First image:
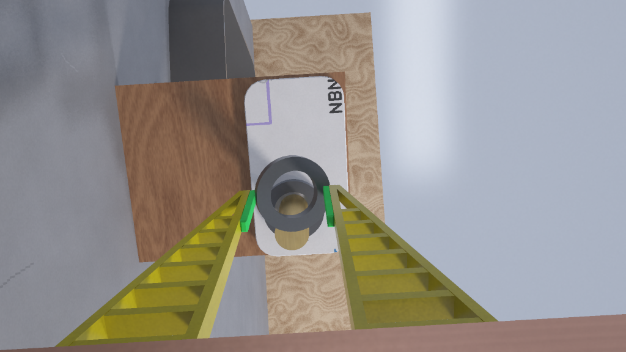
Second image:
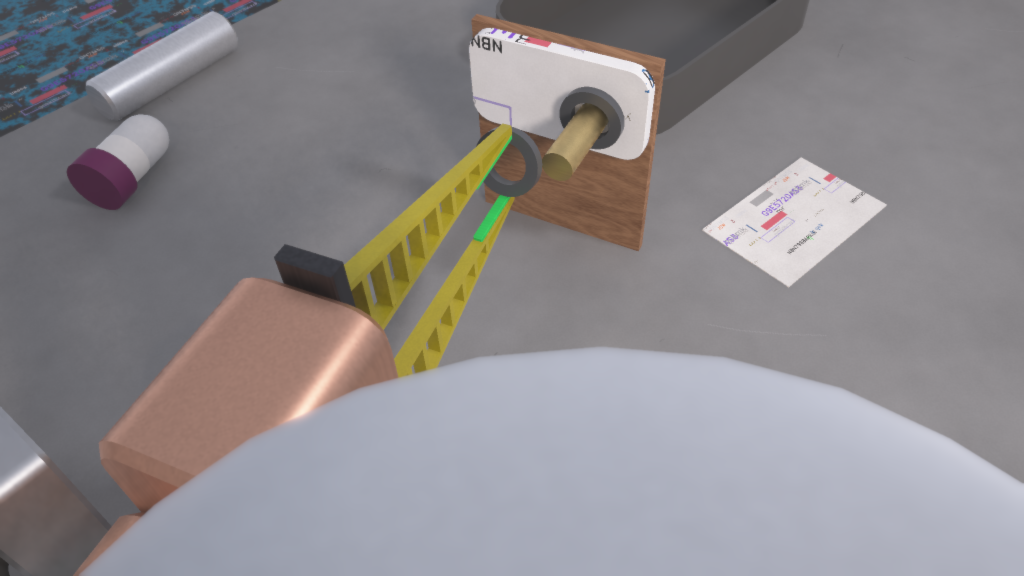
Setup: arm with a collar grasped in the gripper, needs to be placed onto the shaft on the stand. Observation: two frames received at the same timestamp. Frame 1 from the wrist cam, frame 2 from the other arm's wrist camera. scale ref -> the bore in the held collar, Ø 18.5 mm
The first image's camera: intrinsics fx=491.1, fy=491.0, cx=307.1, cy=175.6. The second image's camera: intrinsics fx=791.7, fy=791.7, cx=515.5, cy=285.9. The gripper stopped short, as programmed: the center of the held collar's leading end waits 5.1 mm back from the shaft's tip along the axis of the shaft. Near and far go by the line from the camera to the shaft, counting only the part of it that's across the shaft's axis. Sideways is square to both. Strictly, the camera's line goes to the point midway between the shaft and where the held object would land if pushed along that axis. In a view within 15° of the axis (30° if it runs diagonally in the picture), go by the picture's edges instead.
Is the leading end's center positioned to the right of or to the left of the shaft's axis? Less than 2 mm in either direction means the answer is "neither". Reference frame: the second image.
Left

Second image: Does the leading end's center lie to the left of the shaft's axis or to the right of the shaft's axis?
Left

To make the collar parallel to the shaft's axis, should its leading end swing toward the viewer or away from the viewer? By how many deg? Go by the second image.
Toward, 14 degrees

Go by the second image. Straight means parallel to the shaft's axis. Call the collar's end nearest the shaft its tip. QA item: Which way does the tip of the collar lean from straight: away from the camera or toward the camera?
The tip leans 14° away from the camera.

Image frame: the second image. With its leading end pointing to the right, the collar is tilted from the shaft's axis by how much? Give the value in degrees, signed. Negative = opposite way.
8

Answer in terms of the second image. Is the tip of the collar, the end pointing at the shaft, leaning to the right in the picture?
Yes

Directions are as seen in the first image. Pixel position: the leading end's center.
[291, 192]

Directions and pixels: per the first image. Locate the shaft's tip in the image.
[291, 234]

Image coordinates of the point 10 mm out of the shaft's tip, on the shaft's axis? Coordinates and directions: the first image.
[291, 242]

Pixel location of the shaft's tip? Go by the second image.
[556, 167]

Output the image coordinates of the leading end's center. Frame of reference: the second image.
[510, 160]

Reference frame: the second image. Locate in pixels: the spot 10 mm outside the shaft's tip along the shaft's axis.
[546, 181]

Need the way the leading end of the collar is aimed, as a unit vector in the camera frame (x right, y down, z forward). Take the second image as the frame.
[0.44, -0.46, 0.77]

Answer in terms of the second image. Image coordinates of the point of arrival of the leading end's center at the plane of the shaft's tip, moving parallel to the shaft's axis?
[516, 152]

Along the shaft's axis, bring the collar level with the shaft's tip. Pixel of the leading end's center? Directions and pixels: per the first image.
[291, 189]

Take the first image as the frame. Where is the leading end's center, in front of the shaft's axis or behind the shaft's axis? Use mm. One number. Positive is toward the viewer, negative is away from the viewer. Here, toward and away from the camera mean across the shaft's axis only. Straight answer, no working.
18.7

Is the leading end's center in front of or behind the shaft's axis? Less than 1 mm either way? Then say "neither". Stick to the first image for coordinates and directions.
In front

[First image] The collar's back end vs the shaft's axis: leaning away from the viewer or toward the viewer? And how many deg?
Toward, 3 degrees

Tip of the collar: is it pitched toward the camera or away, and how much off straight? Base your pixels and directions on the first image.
Away, 3°
